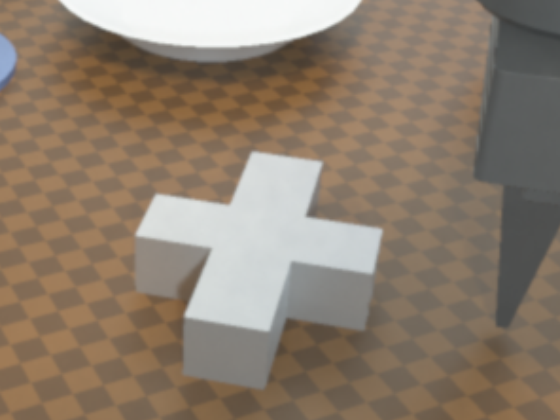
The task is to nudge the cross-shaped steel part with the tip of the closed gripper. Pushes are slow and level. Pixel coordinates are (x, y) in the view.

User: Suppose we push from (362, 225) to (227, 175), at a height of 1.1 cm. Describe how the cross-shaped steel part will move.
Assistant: It slides, and turns counterclockwise by about 35° (seen from above).
